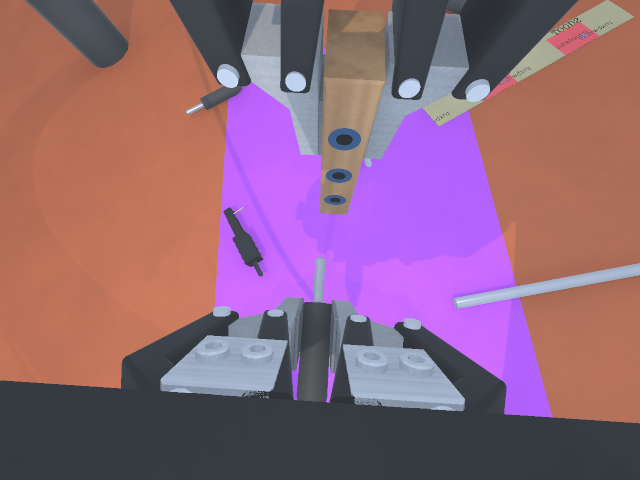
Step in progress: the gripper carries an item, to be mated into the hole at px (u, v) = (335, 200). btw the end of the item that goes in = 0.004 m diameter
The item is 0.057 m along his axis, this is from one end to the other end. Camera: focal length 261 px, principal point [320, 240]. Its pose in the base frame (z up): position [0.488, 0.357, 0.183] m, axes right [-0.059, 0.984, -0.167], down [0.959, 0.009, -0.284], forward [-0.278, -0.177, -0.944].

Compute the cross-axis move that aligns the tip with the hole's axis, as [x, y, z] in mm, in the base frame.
[-0.2, 5.8, 7.3]
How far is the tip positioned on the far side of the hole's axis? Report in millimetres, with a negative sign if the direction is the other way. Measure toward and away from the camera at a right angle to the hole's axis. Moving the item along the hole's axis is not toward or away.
+8.1
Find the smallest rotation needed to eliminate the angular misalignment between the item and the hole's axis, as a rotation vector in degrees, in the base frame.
[0, 0, 0]
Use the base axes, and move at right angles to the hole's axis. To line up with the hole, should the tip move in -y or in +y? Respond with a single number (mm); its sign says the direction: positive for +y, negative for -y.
+5.8
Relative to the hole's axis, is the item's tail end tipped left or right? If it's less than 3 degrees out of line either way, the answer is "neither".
neither
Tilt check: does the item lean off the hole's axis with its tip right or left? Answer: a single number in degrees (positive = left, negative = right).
0
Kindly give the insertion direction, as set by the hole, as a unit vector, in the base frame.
[-1.00, 0.00, -0.02]
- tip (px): [320, 257]
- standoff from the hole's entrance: 22.2 mm
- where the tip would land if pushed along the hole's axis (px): [323, 207]
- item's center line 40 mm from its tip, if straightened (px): [313, 366]
